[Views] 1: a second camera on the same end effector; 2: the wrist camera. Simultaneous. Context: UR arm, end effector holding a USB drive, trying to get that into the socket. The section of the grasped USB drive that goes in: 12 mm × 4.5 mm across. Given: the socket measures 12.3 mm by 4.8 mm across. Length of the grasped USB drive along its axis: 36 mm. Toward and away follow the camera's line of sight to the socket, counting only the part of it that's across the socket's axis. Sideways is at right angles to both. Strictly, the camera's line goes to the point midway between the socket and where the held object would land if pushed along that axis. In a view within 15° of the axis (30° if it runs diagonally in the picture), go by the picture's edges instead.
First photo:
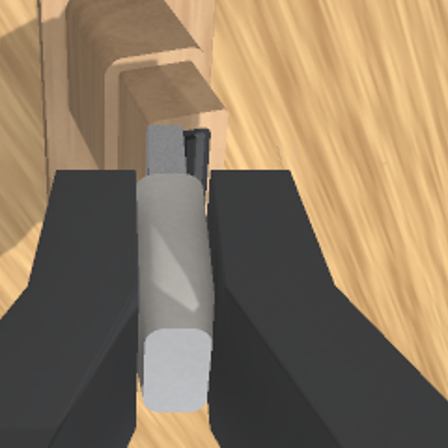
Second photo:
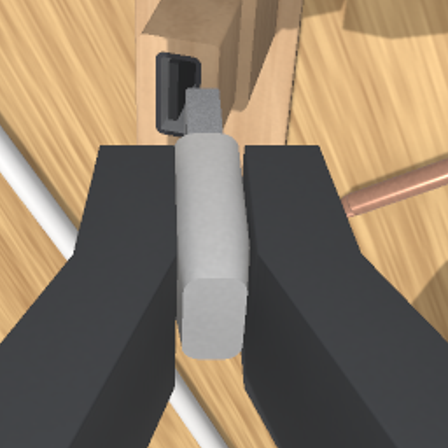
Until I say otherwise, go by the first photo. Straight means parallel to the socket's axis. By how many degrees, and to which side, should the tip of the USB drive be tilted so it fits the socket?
16° to the left
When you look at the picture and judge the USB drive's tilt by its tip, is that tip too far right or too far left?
The tip is too far right.
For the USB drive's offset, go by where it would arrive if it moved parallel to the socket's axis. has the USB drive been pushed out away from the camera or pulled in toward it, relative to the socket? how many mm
pulled in toward the camera, 4.5 mm
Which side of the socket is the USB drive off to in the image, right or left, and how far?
Left, 1.8 mm
